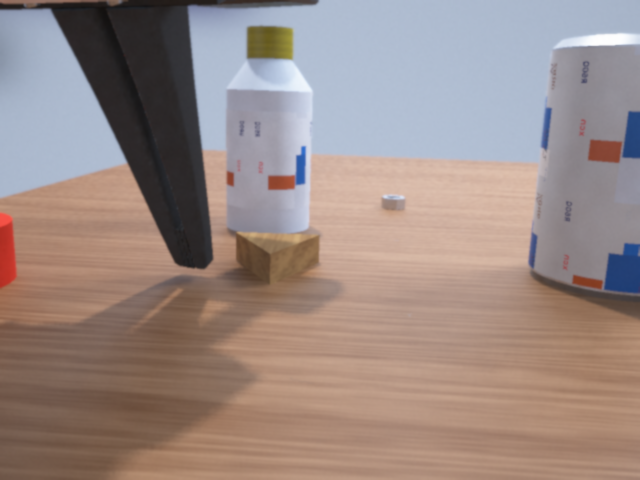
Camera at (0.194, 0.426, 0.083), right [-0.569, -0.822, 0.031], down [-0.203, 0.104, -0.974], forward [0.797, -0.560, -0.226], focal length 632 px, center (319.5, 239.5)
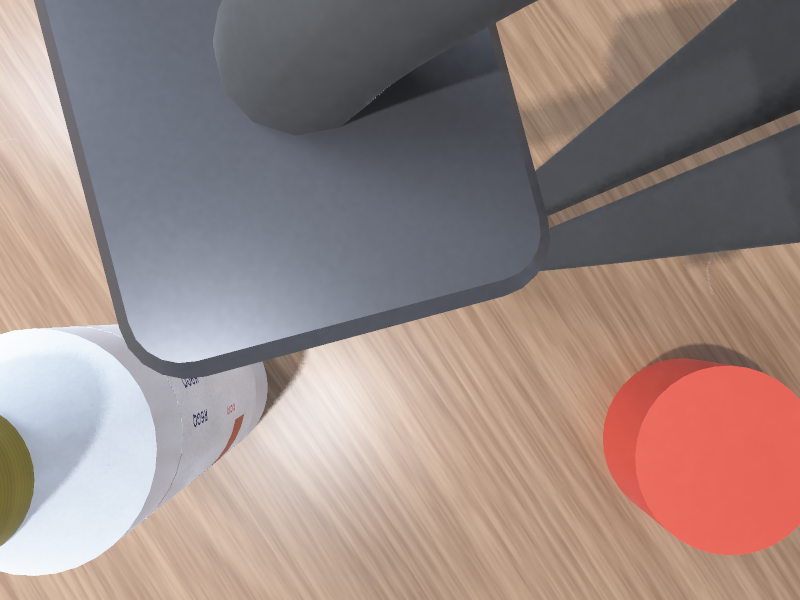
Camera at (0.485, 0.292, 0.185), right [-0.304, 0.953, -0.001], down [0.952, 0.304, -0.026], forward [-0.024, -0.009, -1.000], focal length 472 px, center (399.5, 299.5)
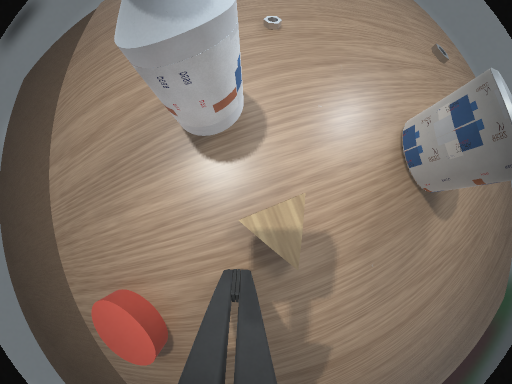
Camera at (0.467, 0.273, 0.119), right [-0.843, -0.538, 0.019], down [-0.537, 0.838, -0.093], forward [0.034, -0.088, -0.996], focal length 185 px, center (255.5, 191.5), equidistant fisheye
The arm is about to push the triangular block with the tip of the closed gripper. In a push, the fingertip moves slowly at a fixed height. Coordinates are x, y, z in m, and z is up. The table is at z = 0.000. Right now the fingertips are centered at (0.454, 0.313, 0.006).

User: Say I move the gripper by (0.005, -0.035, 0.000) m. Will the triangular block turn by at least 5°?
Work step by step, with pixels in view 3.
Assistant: The push goes from (237, 272) to (260, 223).
In view 3, it goes mostly up.
The center of mass is at (279, 227).
The push's line passes left of the center of mass.
Pushing up, left of the center of mass, turns it clockwise.
Answer: Yes

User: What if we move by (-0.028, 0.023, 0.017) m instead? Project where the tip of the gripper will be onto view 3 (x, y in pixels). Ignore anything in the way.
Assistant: (256, 332)
